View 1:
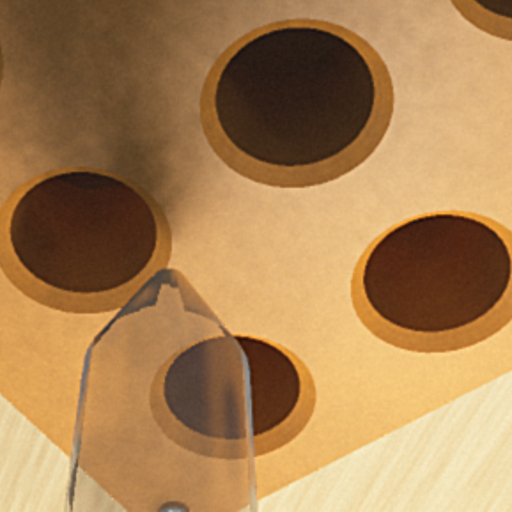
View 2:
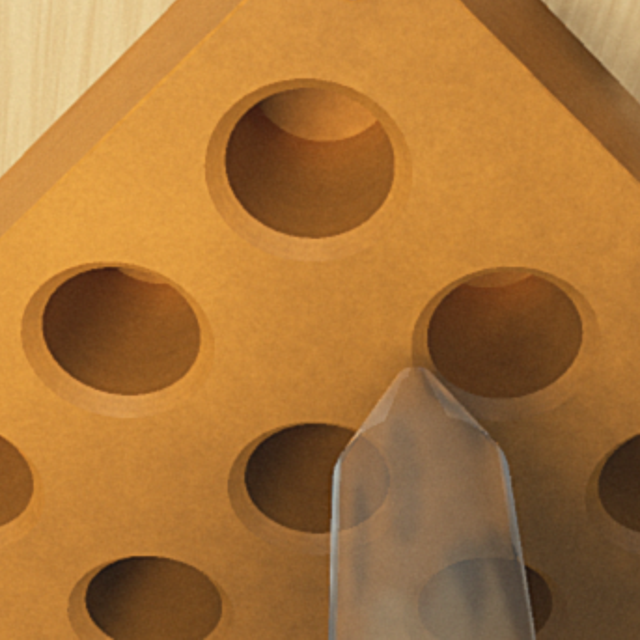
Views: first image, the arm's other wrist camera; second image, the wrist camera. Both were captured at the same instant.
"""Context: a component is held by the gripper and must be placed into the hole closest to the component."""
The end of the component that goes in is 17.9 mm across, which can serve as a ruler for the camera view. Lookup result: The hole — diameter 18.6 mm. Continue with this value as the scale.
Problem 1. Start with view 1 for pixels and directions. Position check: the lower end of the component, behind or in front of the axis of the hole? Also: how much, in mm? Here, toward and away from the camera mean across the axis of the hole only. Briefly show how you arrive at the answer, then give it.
View 1: tip at [168, 283], hole at [82, 243]
View 2: tip at [414, 382], hole at [506, 346]
Let g be the gap along the axis, d the offset away from view 1's camera, and s the offset to the right in view 1
s ≈ 10.8 mm
In view 1 it looks 3.7 mm out along the axis: 0.59 g + 0.81 d - 0.05 s = 3.7
In view 2 it looks 2.6 mm out along the axis: 0.6 g - 0.8 d - 0.07 s = 2.6
Solving: g = 6.4 mm, d = 0.6 mm
Answer: behind, 0.6 mm
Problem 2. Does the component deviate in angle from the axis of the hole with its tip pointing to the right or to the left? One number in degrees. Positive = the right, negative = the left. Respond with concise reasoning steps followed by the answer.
Tip at [168, 283]
30 mm back along its center line: [162, 474]
If it were straight, that would be at [170, 477]
The difference has a component of 8.4 px to the left
At about 10.41 px/mm, that's 8.4 / 10.41 = 0.8 mm
Its tail end leans asin(0.8 / 30) = 2° that way, so its tip points to the right
Answer: 2
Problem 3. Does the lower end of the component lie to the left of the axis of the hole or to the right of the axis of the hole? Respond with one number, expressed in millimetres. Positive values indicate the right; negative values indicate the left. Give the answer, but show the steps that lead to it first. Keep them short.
Tip at [168, 283], hole at [82, 243]
Gap along the axis ≈ 6.5 mm
Pushed straight in, it lands at [168, 251]
Its miss has a component of 86.5 px to the right
Scale that way ≈ 8.01 px/mm
Offset = 86.5 / 8.01 = 10.8 mm
Answer: 10.8
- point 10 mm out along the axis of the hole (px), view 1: [76, 293]
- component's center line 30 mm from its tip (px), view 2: [428, 590]
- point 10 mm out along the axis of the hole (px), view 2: [513, 400]
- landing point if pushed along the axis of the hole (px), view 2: [414, 347]
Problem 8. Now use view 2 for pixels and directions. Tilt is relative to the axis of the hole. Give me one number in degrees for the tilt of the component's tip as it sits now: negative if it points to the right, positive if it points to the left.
+2°
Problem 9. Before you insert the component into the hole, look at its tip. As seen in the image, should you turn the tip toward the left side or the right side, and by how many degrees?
The right side, 2 degrees
